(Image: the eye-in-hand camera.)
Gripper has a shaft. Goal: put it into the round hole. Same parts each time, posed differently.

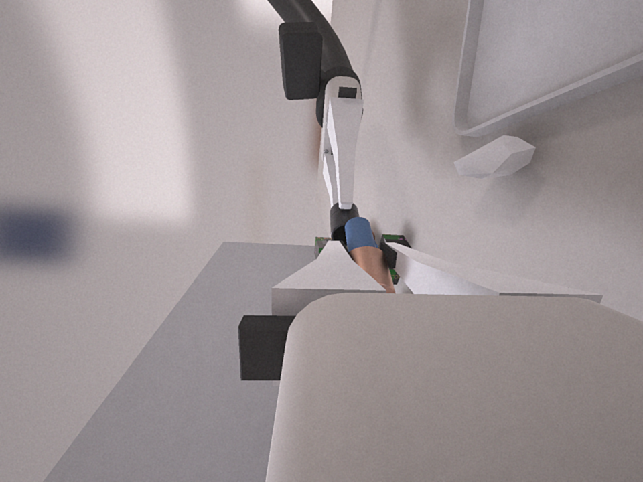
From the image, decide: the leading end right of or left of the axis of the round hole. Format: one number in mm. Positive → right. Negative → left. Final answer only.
8.7

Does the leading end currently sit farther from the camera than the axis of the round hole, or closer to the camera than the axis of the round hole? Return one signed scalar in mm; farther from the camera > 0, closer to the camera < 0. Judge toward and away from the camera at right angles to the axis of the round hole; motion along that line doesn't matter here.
-11.8

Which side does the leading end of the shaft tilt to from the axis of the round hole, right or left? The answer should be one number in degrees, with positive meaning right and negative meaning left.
0

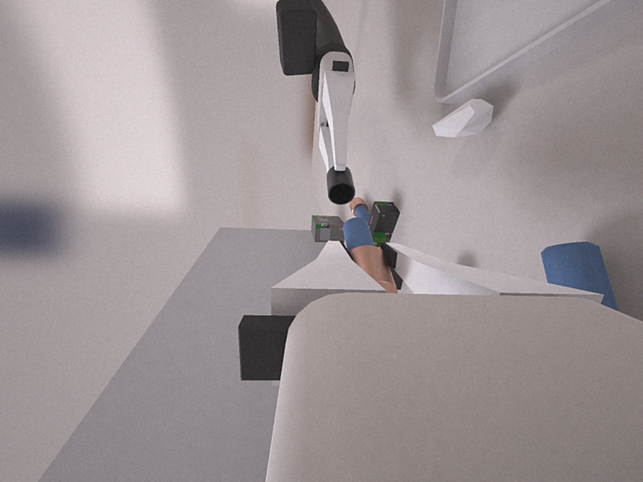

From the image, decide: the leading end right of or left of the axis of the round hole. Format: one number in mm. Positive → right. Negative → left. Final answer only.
6.2

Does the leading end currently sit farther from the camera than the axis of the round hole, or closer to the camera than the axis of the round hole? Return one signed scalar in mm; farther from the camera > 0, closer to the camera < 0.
-5.6

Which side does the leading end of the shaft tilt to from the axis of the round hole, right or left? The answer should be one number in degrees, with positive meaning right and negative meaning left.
-2

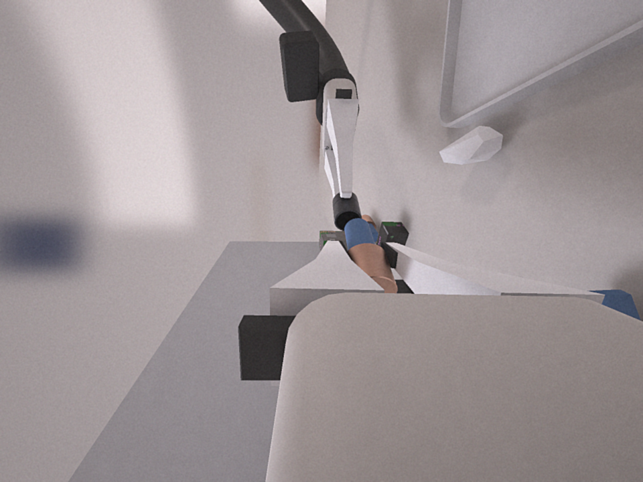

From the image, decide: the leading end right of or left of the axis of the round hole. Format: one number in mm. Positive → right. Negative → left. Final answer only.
5.6

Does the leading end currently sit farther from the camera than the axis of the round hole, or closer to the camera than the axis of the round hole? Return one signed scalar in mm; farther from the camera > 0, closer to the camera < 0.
-17.6

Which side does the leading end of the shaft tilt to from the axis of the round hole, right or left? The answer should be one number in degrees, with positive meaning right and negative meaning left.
-1

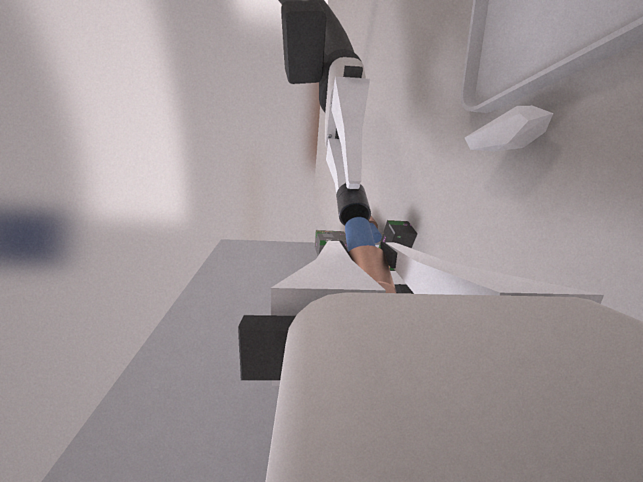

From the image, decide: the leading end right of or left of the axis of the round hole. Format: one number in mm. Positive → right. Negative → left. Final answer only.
0.0

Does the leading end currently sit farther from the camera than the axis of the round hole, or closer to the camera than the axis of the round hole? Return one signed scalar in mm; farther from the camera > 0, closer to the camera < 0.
0.0

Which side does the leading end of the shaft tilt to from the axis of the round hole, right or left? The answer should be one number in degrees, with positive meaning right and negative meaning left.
0

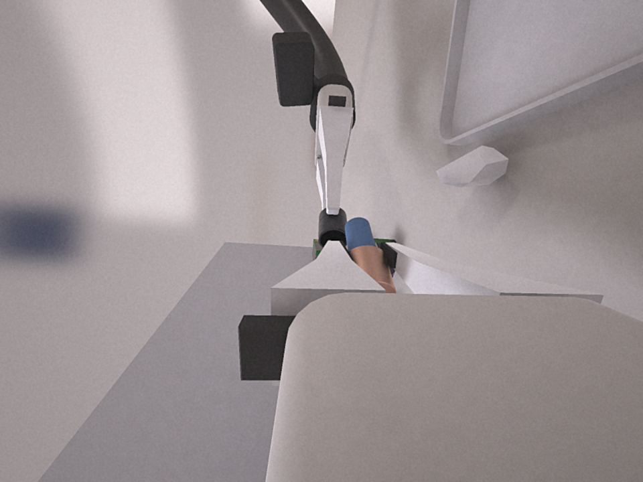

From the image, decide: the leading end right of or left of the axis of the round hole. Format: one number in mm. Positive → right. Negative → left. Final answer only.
18.4

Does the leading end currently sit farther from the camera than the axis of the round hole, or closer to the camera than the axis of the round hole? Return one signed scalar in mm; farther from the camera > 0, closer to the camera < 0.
-16.2

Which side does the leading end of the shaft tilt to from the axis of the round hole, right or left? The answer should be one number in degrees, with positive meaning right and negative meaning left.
-2

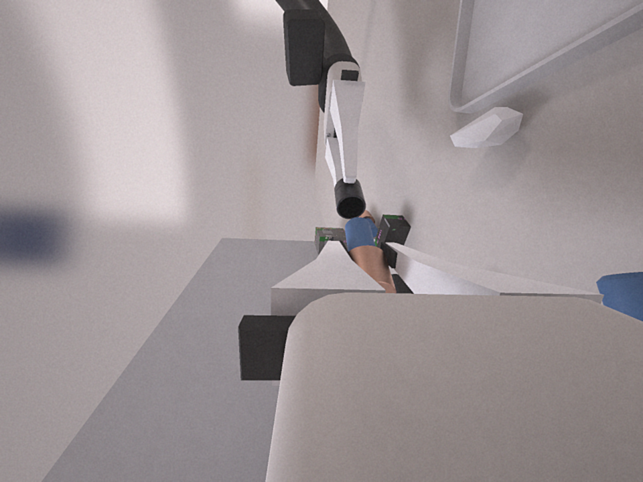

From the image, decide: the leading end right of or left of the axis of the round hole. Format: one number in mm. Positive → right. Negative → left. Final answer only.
1.7

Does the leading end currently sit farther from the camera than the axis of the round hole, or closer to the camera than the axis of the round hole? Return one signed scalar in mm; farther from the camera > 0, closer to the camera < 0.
-4.7

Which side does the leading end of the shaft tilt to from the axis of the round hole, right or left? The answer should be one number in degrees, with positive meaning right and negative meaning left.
0

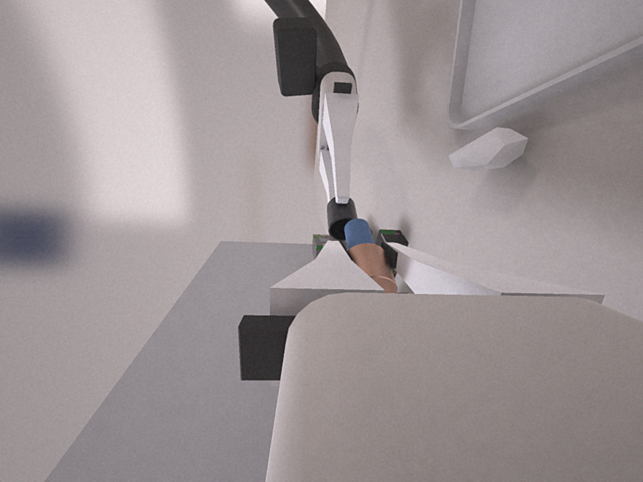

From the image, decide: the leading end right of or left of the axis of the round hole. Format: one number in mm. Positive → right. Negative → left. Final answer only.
9.5

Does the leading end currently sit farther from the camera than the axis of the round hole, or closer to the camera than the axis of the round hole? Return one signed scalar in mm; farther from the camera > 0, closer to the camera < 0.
-7.1

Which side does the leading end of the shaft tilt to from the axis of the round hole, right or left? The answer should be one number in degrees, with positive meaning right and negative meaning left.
-1

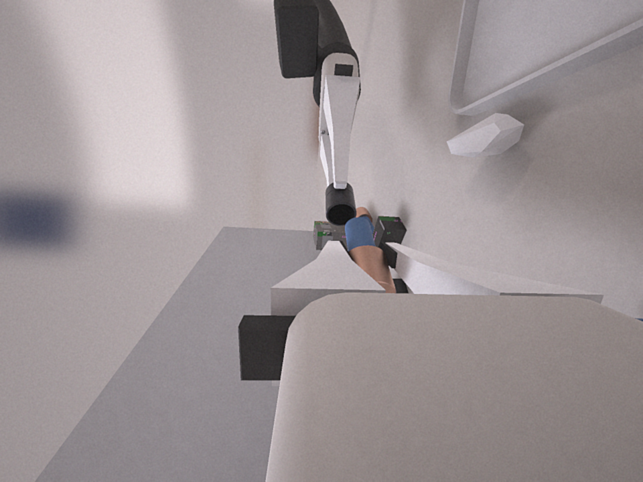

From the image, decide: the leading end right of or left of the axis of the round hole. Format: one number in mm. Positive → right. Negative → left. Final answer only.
10.7

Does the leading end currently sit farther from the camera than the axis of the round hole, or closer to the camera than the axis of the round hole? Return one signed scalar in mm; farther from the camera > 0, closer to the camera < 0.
-3.4

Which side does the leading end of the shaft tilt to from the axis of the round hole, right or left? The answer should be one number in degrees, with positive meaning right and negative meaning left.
-2
